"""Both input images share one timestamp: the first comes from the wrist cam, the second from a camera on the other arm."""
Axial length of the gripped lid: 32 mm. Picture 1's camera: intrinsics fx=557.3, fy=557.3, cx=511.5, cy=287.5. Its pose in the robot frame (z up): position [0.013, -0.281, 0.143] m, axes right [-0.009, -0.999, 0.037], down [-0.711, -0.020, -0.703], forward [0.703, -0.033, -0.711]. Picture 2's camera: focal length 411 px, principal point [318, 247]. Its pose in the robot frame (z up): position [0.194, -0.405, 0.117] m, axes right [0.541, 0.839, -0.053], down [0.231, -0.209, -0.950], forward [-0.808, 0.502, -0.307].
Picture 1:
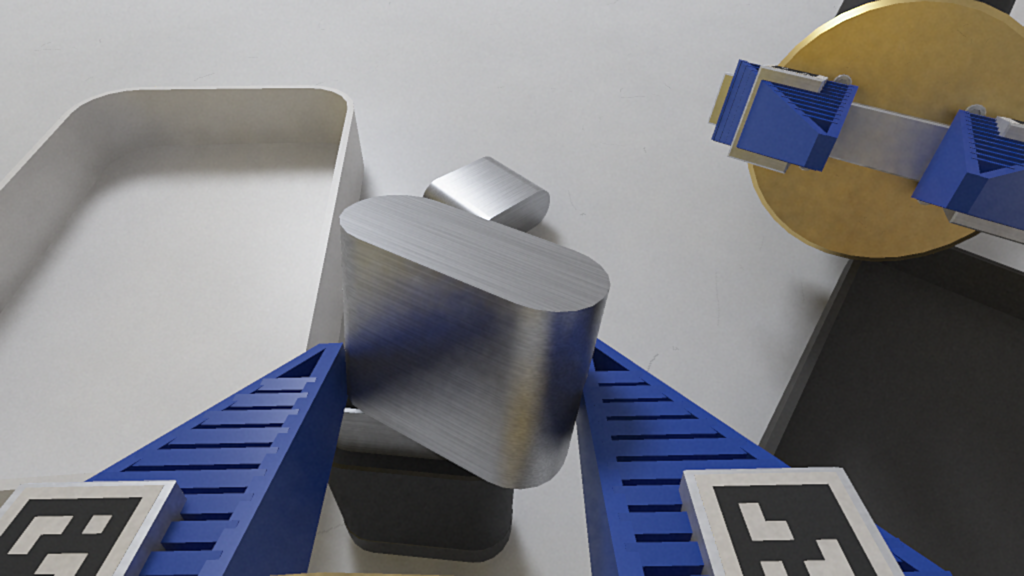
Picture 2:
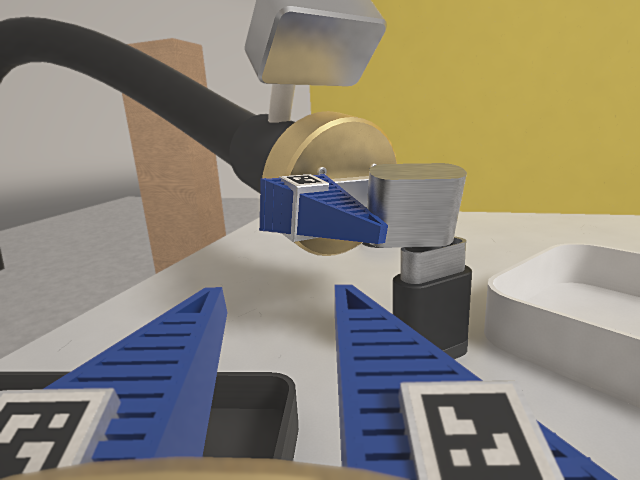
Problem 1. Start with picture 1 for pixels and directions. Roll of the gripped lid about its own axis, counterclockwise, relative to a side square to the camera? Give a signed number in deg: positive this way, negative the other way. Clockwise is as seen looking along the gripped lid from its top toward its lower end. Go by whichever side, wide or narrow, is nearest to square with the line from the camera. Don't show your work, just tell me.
-30

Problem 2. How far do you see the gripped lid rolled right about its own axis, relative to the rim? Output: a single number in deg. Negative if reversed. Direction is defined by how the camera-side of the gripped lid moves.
-25

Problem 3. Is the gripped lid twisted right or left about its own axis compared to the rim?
Left

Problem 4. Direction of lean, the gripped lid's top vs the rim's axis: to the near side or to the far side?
Far side

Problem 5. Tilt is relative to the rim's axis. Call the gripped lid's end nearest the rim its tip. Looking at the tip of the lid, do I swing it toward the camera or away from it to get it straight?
Away

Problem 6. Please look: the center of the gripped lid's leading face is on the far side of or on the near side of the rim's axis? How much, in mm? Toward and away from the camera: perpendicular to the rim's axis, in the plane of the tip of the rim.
8.8 mm to the near side

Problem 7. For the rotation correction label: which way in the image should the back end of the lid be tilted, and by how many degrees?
Left, 8°

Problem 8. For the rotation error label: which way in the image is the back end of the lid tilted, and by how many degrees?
Right, 8°

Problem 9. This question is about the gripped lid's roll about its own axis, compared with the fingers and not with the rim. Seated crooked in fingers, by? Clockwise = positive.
+29°

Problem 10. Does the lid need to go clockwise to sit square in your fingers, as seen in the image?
No
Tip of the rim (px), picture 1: [408, 388]
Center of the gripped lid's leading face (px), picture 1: [453, 413]
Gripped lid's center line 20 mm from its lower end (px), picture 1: [463, 316]
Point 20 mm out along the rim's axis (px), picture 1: [396, 314]
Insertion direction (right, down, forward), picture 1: [-0.04, 0.70, 0.71]
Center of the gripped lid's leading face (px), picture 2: [408, 237]
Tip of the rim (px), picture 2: [434, 244]
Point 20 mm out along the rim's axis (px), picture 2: [435, 201]
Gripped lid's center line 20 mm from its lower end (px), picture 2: [414, 197]
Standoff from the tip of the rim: 3.6 mm
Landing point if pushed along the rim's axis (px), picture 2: [408, 244]
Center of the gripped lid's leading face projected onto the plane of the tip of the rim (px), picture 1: [454, 424]
